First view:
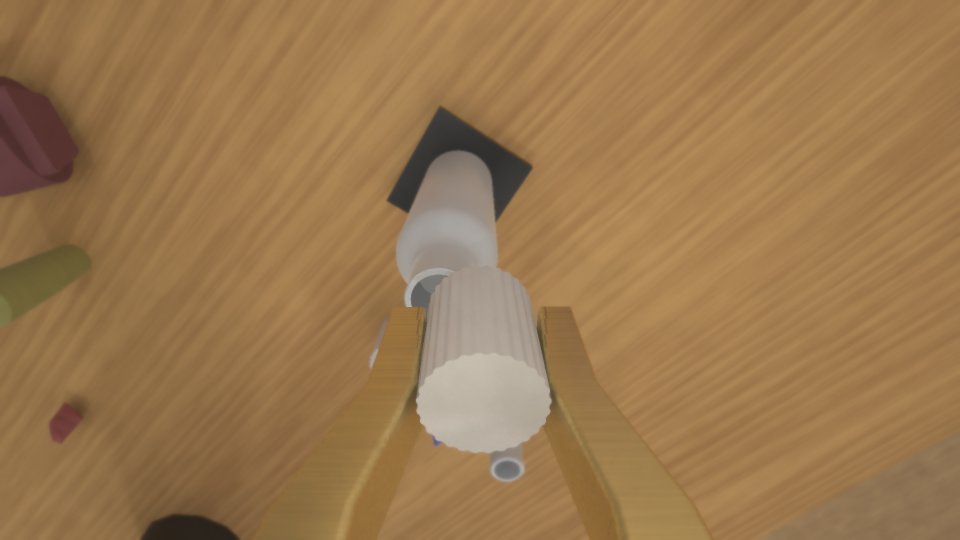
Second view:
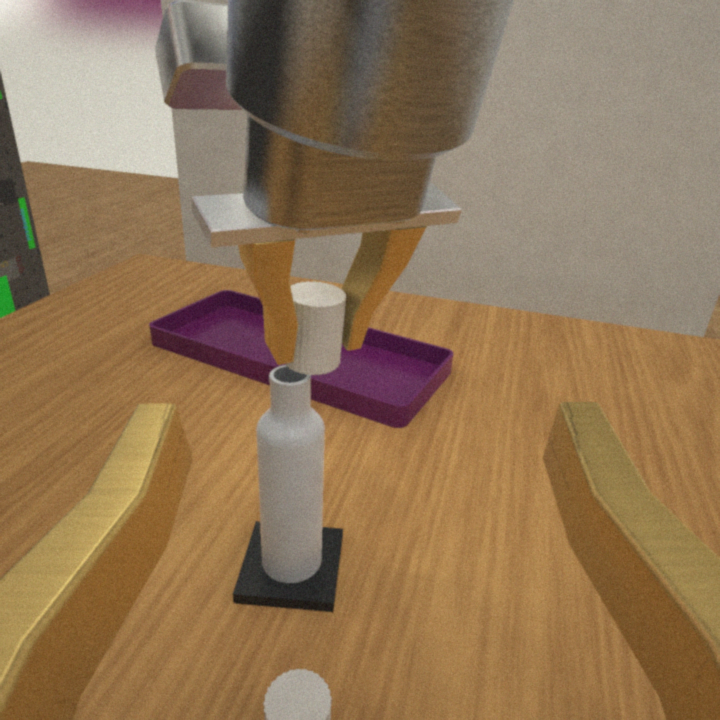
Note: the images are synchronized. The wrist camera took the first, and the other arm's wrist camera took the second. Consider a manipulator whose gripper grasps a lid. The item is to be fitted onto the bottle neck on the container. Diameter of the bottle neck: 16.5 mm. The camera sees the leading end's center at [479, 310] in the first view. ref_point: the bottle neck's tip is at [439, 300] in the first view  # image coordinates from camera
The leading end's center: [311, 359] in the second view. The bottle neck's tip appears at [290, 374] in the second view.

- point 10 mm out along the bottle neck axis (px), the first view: [436, 323]
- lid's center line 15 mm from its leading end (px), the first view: [481, 352]
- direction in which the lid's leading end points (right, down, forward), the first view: [-0.02, -0.48, 0.88]
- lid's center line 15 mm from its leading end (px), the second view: [313, 327]
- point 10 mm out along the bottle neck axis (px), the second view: [290, 352]
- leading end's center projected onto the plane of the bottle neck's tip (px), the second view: [311, 369]
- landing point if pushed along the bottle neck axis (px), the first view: [479, 300]
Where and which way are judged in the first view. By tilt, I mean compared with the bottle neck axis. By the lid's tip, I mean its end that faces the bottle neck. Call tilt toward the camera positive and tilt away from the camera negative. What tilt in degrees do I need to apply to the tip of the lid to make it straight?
-3.4°
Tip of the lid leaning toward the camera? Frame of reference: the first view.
Yes
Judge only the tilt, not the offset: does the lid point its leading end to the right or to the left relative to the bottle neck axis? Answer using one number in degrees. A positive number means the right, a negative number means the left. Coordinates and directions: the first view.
-1.7
